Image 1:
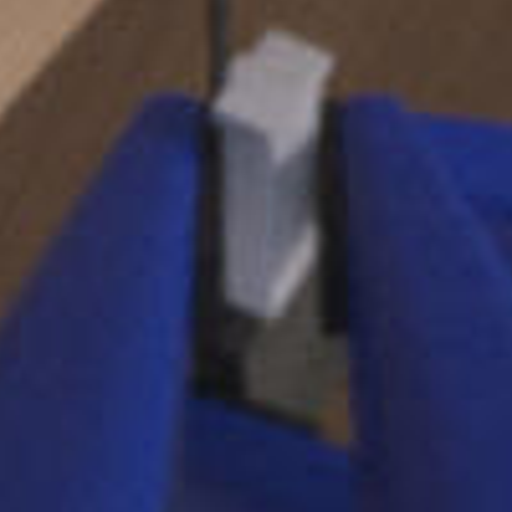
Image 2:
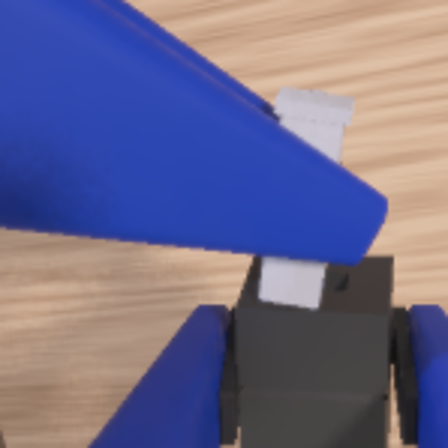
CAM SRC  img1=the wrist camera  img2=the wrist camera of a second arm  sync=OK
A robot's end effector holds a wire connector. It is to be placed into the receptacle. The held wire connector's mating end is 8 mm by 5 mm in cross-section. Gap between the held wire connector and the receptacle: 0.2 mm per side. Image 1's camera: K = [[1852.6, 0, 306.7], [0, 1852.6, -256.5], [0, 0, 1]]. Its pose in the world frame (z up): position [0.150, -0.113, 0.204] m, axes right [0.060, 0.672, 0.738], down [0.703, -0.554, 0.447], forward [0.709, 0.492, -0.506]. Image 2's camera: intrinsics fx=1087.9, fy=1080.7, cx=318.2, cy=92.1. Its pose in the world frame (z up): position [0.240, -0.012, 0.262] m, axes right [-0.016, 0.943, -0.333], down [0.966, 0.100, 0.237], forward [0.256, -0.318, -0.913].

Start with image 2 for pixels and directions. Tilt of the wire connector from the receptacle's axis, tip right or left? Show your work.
Tip at [290, 297]
20 mm back along its center line: [308, 158]
If it were straight, that would be at [288, 157]
The difference has a component of 19.6 px right
At about 7.83 px/mm, that's 19.6 / 7.83 = 2.5 mm
Its tail end leans asin(2.5 / 20) = 7° that way, so its tip points left
So: Left
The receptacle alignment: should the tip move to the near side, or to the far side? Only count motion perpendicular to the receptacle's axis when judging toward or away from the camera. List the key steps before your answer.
Image 2: tip at [290, 297], receptacle at [318, 280]
Image 1: tip at [270, 278], receptacle at [217, 223]
Let g be the gap along the axis, d the offset away from image 2's camera, and s the offset to the right in image 2
s ≈ -3.8 mm
In image 2 it looks -2.2 mm out along the axis: 0.89 g + 0.46 d + 0.01 s = -2.2
In image 1 it looks 4.2 mm across the axis (right is positive): -0.87 d + 0.5 s = 4.2
Solving: g = 1.2 mm, d = -7.0 mm
So: Far side
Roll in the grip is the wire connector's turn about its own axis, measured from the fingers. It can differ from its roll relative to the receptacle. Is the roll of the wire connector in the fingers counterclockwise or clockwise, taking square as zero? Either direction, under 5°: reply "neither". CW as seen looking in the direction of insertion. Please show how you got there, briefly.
Across its tip, its midline runs from [260, 292] to [319, 302]
Square in the fingers, that would run from [262, 299] to [317, 294]
So it's rolled about 30° clockwise
So: Clockwise
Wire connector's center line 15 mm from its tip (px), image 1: [271, 178]
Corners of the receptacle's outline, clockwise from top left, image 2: [290, 270], [349, 273], [346, 291], [285, 288]
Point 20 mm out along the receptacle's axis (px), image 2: [317, 147]
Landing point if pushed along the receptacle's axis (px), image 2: [290, 305]
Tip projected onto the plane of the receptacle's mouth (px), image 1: [270, 284]
